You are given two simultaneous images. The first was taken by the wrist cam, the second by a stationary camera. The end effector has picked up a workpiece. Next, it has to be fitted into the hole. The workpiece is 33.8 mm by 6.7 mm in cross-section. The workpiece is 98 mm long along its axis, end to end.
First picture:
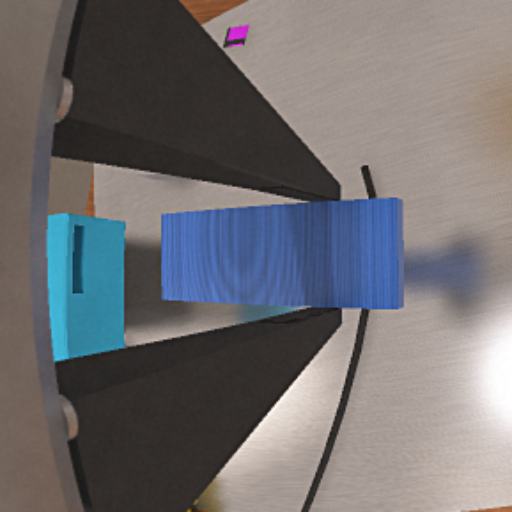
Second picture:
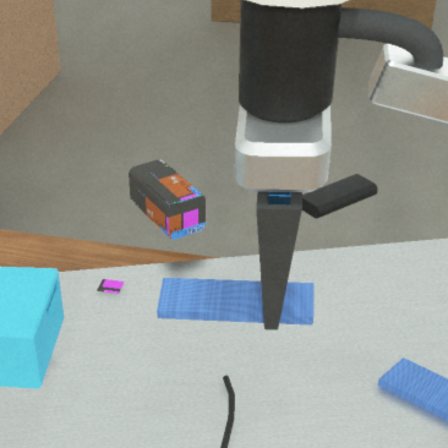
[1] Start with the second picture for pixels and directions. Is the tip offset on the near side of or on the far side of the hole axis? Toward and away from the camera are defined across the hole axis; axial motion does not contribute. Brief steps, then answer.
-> The second picture: tip at (160, 297), hole at (52, 298)
The first picture: tip at (166, 256), hole at (78, 259)
Let g be the gap along the axis, d the offset away from the second picture's camera, and s the offset downward in the second picture
s ≈ -3.6 mm
In the second picture it looks 70.1 mm out along the axis: 0.97 g + 0.24 d = 70.1
In the first picture it looks -0.4 mm across the axis (down is positive): -0.77 d + 0.64 s = -0.4
Solving: g = 72.9 mm, d = -2.5 mm
Final answer: Near side

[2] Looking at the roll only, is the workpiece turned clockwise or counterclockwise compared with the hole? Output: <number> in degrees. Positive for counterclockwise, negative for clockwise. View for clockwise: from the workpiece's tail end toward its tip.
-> 4

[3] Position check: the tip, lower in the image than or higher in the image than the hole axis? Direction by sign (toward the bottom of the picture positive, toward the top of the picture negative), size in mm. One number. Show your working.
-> Tip at (160, 297), hole at (52, 298)
Gap along the axis ≈ 72.8 mm
Pushed straight in, it lands at (52, 293)
Its miss has a component of 5.4 px toward the top of the picture
Scale that way ≈ 1.49 px/mm
Offset = 5.4 / 1.49 = 3.6 mm
Final answer: -3.6
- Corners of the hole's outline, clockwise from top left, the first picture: (74, 224), (85, 226), (83, 293), (72, 293)
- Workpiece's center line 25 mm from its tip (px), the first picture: (212, 256)
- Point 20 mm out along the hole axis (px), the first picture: (99, 259)
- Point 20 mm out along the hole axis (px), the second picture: (81, 299)
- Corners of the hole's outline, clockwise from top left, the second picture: (57, 279), (58, 288), (47, 318), (46, 309)
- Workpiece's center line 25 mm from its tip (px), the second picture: (198, 299)
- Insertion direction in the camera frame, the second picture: [-0.98, -0.06, 0.18]
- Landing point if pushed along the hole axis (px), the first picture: (71, 258)
